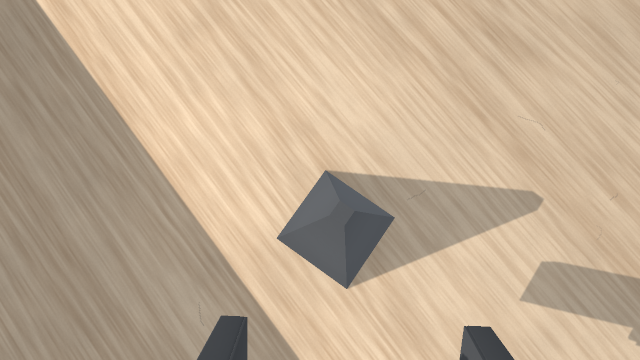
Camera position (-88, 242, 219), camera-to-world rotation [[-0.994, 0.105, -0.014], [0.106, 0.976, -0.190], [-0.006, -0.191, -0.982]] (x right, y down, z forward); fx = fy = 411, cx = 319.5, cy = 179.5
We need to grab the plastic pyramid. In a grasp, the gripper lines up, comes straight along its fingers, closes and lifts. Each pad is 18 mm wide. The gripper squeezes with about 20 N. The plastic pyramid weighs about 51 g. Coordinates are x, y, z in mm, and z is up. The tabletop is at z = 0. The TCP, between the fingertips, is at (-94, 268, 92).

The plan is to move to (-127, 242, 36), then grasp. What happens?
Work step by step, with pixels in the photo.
Open fingertips: (340, 246) and (481, 252)
Their height above the table: 36 mm
Way in: a finger hits the plastic pyramid at (341, 242).
Answer: A finger hits the plastic pyramid on the way in.
